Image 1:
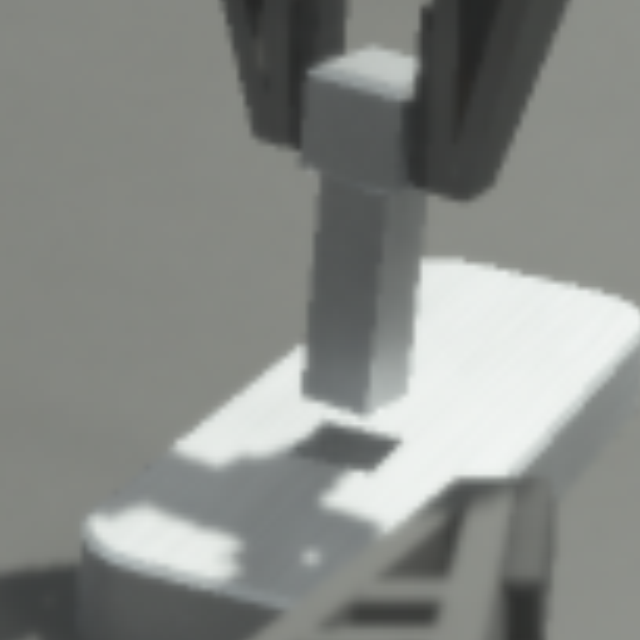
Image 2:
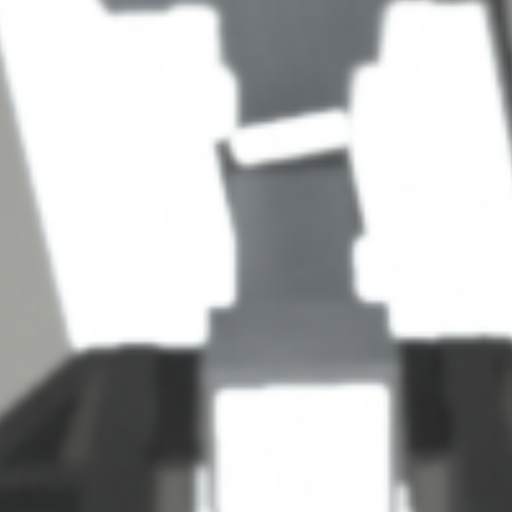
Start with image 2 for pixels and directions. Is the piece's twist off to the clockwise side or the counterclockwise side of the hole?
clockwise
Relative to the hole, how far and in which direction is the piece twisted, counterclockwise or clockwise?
It's twisted 9.7° clockwise.
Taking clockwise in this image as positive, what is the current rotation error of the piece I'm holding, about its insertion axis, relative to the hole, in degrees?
+9.7°
